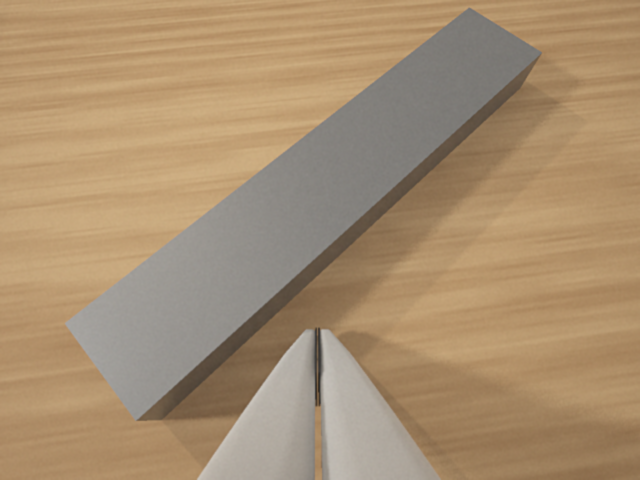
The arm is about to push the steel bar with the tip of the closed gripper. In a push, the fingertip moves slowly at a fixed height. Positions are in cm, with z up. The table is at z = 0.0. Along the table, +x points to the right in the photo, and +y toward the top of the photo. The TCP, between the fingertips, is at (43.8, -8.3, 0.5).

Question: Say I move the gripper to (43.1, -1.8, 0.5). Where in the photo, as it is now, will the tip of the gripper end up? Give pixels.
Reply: (300, 173)

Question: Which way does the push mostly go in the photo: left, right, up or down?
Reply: up

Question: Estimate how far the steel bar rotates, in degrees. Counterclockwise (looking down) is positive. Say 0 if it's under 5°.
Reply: -20
